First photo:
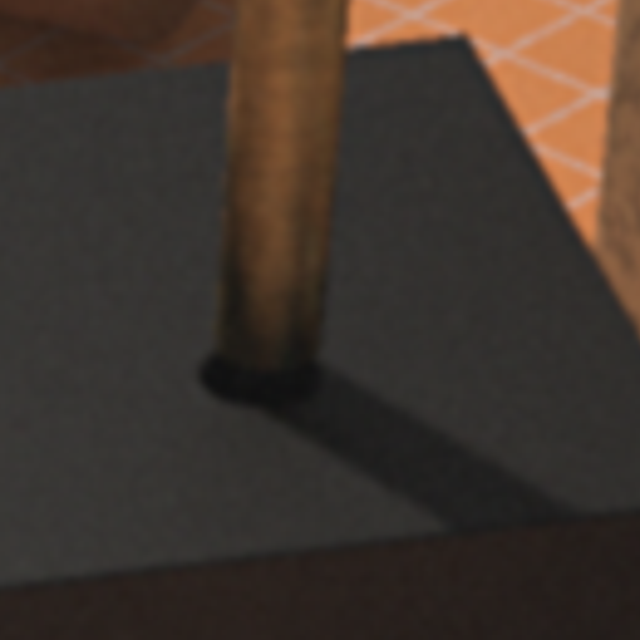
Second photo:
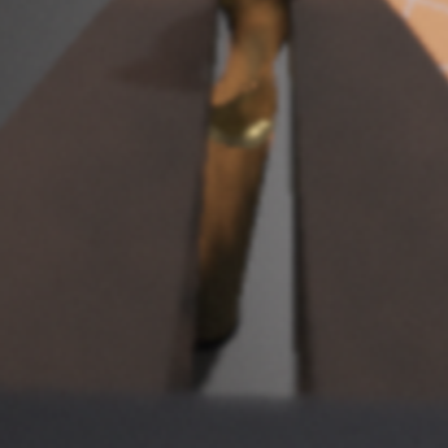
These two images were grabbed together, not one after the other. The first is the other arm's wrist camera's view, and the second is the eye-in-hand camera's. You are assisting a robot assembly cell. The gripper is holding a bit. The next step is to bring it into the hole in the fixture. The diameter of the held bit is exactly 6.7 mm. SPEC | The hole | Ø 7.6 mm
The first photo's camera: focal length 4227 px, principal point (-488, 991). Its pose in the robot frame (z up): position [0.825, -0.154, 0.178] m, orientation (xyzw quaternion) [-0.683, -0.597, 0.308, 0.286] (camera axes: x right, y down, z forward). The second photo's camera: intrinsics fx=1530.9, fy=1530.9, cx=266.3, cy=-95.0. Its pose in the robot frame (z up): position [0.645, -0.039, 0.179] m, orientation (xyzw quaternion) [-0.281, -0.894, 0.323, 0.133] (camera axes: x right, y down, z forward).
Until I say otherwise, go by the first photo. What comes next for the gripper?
It's lined up and straight, so push it straight in.
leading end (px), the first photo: (267, 352)
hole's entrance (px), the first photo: (262, 373)
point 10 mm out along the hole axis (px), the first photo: (268, 235)
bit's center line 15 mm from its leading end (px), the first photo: (283, 137)
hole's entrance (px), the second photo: (202, 316)
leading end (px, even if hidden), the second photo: (206, 311)
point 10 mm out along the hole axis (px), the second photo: (205, 270)
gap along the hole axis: 1.4 mm
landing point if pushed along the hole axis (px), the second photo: (205, 317)
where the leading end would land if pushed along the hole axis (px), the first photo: (266, 371)
